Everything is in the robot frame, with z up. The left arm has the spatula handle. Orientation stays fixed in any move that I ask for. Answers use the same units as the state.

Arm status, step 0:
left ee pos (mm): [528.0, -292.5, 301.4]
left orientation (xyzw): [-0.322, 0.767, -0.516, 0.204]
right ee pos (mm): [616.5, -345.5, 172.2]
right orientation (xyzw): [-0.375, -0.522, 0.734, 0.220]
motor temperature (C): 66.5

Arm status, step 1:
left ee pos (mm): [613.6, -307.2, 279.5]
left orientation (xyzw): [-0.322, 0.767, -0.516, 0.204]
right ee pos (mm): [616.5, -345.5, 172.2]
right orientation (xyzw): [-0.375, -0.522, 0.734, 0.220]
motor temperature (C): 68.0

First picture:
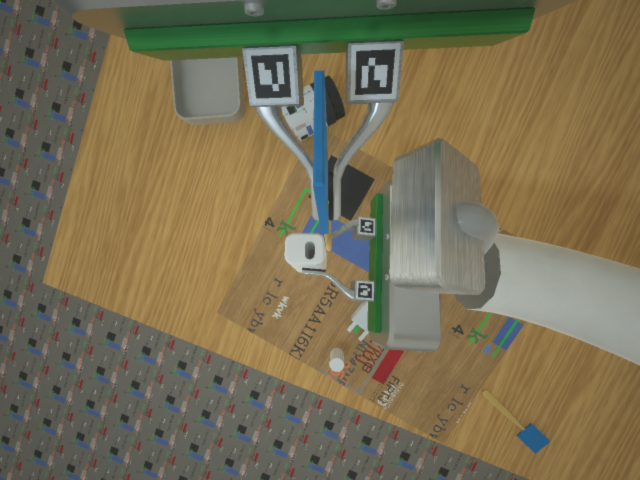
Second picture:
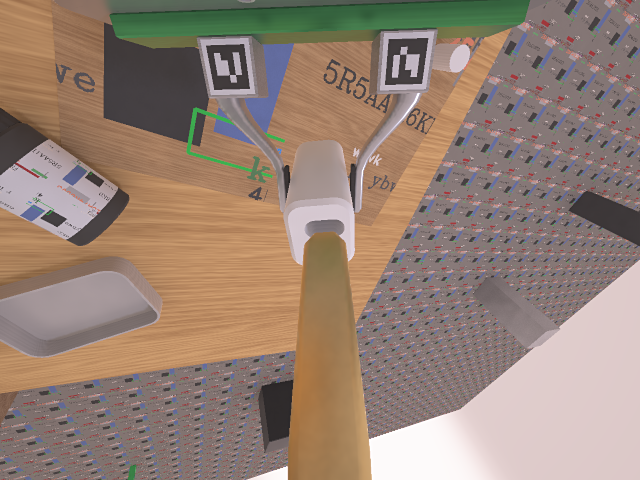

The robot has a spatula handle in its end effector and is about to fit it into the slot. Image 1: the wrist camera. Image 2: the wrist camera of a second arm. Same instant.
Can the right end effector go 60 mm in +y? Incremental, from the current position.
[0.0, 60.0, 0.0]
